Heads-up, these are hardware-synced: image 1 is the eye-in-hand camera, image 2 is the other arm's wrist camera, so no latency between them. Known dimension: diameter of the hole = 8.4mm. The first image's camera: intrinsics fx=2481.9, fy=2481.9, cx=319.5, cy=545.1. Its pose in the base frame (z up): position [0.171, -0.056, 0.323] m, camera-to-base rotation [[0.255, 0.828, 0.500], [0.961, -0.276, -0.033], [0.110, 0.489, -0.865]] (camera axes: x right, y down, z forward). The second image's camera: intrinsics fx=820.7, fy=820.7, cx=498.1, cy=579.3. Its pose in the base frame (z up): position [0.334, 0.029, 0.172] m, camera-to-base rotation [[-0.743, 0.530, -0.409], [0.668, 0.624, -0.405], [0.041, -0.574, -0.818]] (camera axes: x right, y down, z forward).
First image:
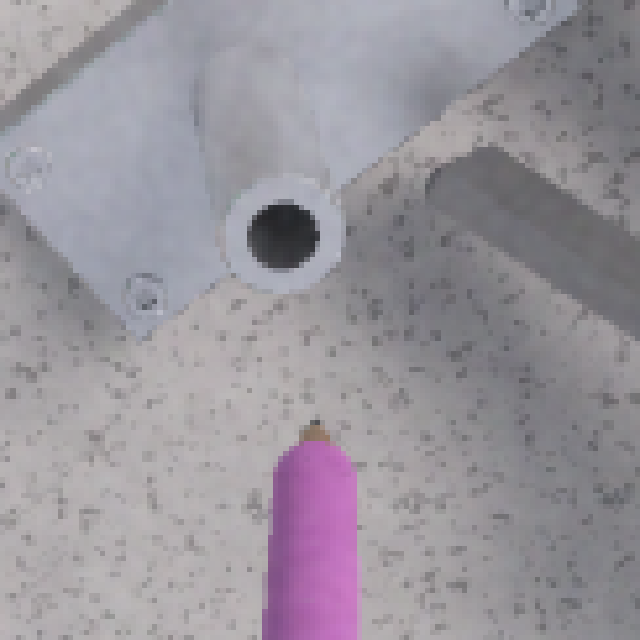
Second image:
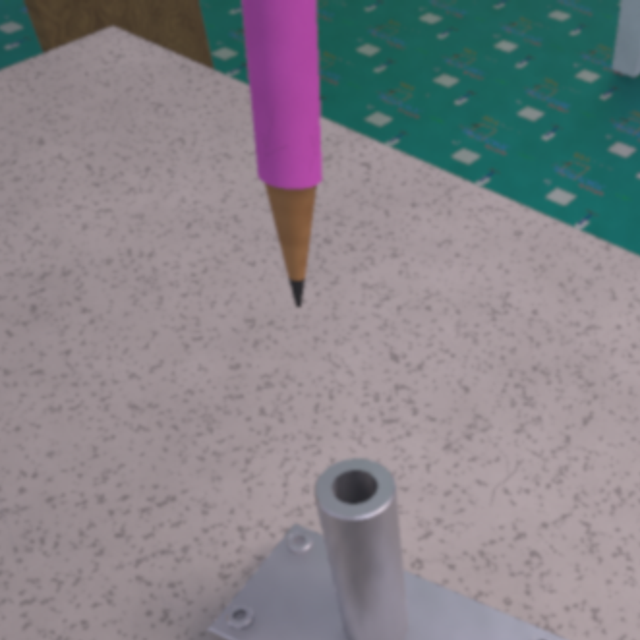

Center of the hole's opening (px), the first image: (282,236)
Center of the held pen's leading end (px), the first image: (316,421)
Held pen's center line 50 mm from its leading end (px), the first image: (311,613)
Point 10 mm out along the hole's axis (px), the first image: (291,270)
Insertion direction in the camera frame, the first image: [-0.11, -0.49, 0.87]
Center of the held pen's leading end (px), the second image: (298,306)
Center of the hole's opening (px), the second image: (354,486)
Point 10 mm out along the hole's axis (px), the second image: (348,448)
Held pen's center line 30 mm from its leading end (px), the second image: (283,63)
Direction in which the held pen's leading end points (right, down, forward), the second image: [-0.11, 0.70, 0.71]
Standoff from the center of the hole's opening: 39.7 mm
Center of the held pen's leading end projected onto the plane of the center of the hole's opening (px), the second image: (333,491)
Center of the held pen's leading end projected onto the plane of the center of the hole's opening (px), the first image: (278,268)
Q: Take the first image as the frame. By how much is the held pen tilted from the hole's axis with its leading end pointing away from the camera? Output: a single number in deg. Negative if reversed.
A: 9
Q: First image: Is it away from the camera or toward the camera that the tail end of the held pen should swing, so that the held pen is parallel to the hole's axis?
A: Away
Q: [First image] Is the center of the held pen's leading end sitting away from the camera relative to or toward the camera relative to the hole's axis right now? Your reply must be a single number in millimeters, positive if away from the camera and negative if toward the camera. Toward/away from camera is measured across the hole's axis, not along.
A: 3.7
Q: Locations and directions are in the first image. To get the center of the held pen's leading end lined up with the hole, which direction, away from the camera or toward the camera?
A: Toward
